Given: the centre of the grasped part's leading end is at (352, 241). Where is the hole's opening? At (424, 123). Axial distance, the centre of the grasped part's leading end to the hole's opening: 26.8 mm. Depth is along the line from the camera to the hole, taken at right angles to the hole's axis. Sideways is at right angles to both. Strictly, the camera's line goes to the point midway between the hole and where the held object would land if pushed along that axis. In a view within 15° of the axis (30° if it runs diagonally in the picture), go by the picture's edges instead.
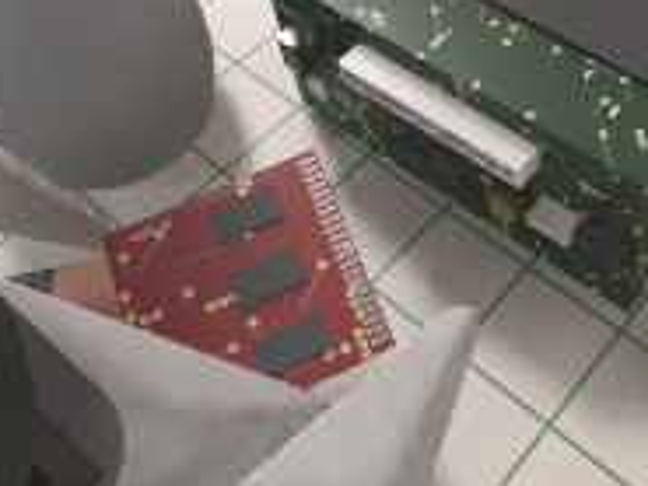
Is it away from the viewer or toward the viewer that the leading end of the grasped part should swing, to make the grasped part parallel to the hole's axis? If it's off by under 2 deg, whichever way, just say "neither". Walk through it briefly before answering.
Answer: If it were straight, the grasped part would be seen about 73° from end-on
It's seen about 90° from end-on
Its rear end leans 90 - 73 = 17° away from the viewer, so its leading end points toward the viewer
So: away

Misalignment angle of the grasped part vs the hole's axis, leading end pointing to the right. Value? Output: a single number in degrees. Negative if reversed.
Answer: 22

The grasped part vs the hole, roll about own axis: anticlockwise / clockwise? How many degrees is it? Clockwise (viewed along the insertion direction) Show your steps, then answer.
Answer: Across its leading end, its midline runs from (314, 151) to (395, 343)
Matched to the hole, that would run from (318, 159) to (393, 336)
So it's rolled about 9° clockwise
So: clockwise, 9 deg

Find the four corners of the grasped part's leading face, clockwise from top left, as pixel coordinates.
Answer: (314, 149), (395, 342), (396, 344), (315, 152)

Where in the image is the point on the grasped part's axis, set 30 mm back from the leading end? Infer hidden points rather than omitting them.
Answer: (200, 310)

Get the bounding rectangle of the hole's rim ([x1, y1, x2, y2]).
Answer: [345, 72, 511, 179]

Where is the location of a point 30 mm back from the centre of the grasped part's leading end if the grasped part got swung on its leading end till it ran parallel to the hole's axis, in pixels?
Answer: (234, 362)

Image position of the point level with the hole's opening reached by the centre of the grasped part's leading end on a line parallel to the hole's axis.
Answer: (442, 150)

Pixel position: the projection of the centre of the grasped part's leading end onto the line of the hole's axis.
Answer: (332, 213)
